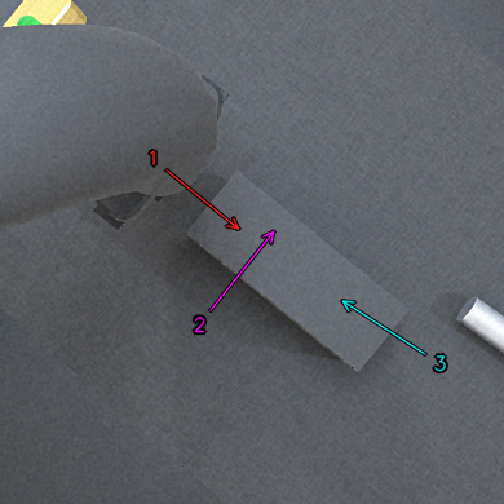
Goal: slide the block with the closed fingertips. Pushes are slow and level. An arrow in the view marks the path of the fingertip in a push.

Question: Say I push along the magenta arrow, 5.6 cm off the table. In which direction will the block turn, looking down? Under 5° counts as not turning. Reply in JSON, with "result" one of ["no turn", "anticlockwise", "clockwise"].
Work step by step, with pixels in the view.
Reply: The push goes from [210, 310] to [273, 231].
In the view, it goes mostly up.
The center of mass is at [292, 270].
The push's line passes left of the center of mass.
Pushing up, left of the center of mass, turns it clockwise.
Answer: {"result": "clockwise"}
